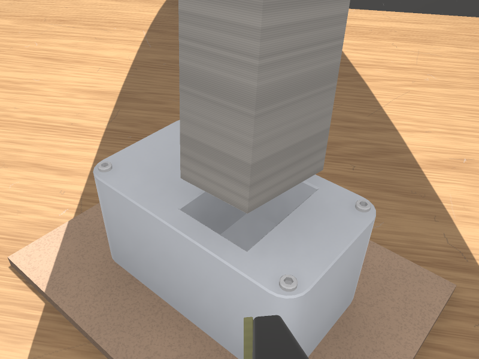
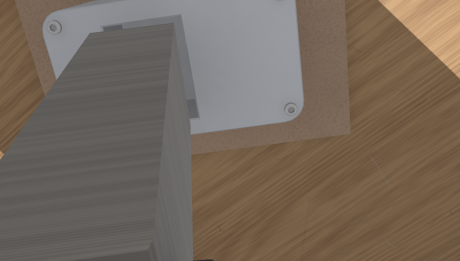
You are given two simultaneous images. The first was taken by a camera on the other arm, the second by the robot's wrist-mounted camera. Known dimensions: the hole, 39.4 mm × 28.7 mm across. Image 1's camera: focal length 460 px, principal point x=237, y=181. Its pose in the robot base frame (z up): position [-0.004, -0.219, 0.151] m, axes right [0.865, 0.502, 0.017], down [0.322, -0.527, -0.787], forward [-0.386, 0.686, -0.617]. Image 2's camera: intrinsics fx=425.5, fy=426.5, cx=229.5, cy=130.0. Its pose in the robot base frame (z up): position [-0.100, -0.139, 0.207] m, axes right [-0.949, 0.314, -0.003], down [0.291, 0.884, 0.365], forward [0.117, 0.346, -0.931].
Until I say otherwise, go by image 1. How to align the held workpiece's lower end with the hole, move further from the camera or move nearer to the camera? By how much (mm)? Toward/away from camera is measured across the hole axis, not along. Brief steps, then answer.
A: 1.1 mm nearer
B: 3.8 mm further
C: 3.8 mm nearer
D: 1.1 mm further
Image 1: leading end at x=253, y=175, hole at x=250, y=197
Image 2: leading end at x=143, y=80, hole at x=152, y=74
Let g be the gap along the axis, d the offset away from image 1's camera, and s the offset to the right in image 1
s ≈ 0.7 mm
In image 1 it looks 7.2 mm out along the axis: 0.77 g + 0.64 d = 7.2
In image 2 it looks -1.2 mm across the axis (right is positive): 0.99 d - 0.13 s = -1.2
Solving: g = 10.3 mm, d = -1.1 mm
Answer: D
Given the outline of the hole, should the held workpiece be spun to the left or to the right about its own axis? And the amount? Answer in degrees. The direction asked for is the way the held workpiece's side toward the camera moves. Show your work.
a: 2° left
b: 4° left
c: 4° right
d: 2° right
Across its leading end, its midline runs from x=224, y=162 to x=286, y=191
Matched to the hole, that would run from x=223, y=162 to x=287, y=190
So it's rolled about 2° to the left
Answer: d
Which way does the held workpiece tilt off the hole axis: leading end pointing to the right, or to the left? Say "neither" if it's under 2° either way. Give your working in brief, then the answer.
Leading end at x=253, y=175
50 mm back along its center line: x=266, y=15
If it were straight, that would be at x=261, y=23
The difference has a component of 4.5 px to the right
At about 3.75 px/mm, that's 4.5 / 3.75 = 1.2 mm
Its rear end leans asin(1.2 / 50) = 1° that way, so its leading end points to the left
Answer: neither
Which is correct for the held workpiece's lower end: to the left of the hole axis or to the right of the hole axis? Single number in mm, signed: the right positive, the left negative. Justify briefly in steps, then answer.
Leading end at x=253, y=175, hole at x=250, y=197
Gap along the axis ≈ 10.3 mm
Pushed straight in, it lands at x=252, y=199
Its miss has a component of 2.2 px to the right
Scale that way ≈ 2.93 px/mm
Offset = 2.2 / 2.93 = 0.8 mm
Answer: 0.8
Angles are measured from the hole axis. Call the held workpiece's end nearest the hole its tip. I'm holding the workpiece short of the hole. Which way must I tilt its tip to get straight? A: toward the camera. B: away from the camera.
B
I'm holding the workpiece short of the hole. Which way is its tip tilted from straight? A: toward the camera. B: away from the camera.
A
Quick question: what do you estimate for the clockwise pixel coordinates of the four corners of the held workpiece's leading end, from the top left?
x=184, y=180, x=259, y=146, x=319, y=171, x=247, y=213
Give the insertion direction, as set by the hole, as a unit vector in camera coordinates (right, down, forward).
[-0.02, 0.79, 0.62]
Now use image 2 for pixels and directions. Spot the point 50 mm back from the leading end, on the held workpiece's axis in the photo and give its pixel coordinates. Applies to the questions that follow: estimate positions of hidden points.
x=126, y=155
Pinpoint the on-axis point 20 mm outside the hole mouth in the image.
x=141, y=89
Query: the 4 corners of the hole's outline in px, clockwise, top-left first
x=102, y=27, x=179, y=16, x=198, y=118, x=127, y=127
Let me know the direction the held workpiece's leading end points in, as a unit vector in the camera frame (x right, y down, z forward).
[-0.09, -0.48, 0.87]
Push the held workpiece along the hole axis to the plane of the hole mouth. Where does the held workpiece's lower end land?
x=148, y=73
